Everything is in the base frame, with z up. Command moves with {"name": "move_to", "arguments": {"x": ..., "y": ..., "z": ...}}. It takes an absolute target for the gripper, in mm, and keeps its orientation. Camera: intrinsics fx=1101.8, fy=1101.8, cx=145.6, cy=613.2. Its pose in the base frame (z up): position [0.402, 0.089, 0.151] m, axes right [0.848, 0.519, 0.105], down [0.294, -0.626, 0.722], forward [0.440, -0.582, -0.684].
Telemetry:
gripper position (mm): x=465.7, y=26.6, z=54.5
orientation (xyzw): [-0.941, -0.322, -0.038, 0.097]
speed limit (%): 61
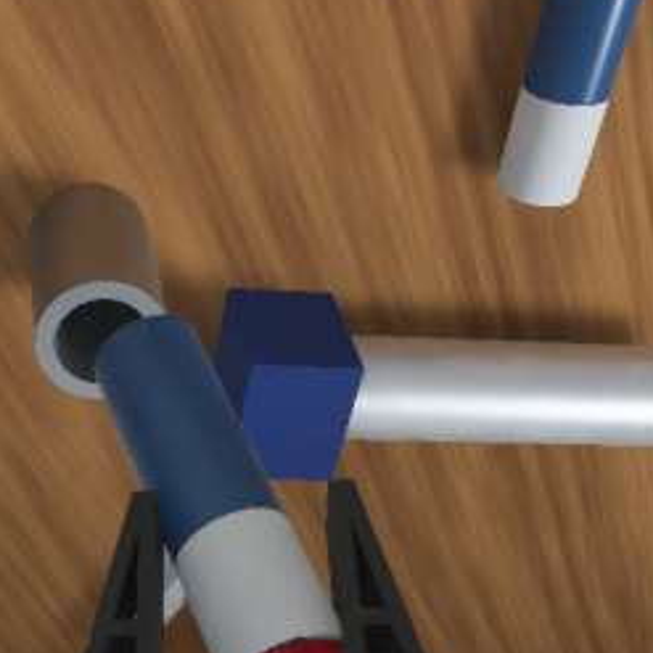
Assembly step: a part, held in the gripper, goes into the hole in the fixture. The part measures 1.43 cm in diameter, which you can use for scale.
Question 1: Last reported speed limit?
61%

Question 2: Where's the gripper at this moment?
x=465.7, y=26.6, z=54.5

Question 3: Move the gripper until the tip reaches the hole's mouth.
{"name": "move_to", "arguments": {"x": 472.3, "y": 8.9, "z": 22.0}}
